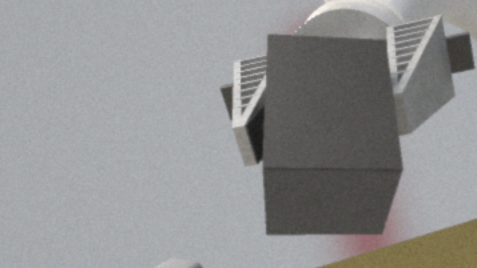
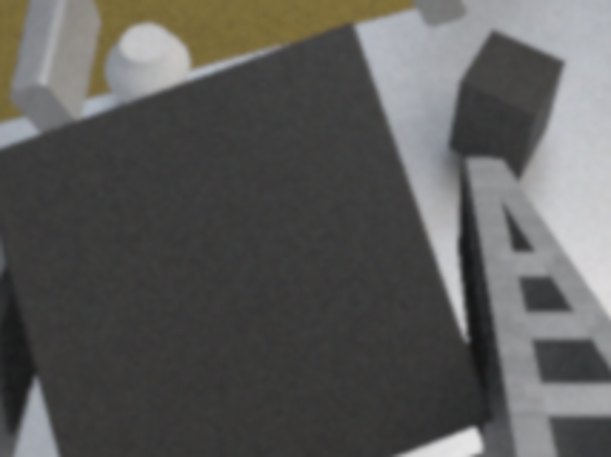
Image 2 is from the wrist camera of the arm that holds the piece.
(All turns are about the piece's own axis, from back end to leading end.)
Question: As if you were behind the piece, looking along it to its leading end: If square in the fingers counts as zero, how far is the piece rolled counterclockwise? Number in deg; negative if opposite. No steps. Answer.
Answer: 20
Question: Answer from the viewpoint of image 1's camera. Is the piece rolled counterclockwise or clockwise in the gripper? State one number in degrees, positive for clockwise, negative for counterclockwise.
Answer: 20
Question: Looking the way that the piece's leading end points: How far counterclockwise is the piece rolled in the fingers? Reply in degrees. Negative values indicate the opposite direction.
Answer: 20
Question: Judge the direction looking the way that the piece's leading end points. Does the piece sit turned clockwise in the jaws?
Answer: No
